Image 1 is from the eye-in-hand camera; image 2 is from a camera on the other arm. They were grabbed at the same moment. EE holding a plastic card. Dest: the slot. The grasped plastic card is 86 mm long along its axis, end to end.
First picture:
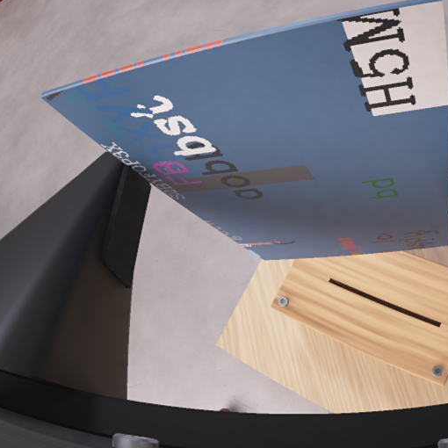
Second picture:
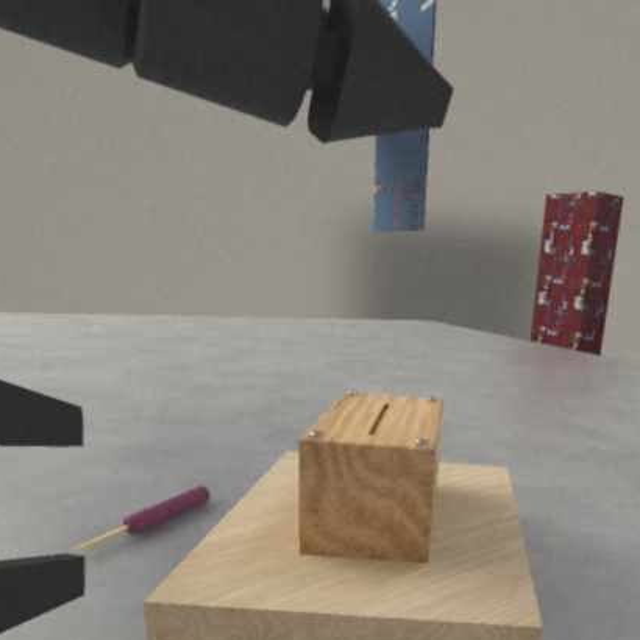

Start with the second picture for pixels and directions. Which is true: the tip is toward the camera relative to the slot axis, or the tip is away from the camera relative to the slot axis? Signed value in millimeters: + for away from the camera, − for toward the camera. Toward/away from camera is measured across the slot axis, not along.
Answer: -0.5

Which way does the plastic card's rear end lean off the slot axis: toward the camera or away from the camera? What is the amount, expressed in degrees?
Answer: 0°

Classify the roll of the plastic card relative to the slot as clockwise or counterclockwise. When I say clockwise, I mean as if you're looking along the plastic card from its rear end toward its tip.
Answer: Counterclockwise

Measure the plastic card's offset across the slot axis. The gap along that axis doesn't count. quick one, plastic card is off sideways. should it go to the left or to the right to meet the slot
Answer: to the left

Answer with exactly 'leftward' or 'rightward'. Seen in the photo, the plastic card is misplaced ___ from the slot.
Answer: rightward
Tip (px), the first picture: (353, 253)
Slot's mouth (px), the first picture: (383, 302)
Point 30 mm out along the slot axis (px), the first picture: (372, 292)
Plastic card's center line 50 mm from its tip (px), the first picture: (296, 182)
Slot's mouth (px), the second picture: (379, 418)
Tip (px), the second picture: (396, 231)
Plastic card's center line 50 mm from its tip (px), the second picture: (402, 84)
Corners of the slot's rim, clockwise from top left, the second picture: (384, 404), (389, 404), (373, 435), (367, 434)
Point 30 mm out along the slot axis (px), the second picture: (382, 347)
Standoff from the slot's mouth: 75.1 mm
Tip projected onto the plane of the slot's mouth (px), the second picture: (388, 418)
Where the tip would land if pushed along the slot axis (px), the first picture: (386, 295)

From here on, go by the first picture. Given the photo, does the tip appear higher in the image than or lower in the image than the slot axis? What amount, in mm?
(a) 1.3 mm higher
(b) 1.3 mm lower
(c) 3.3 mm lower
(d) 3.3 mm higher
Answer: d
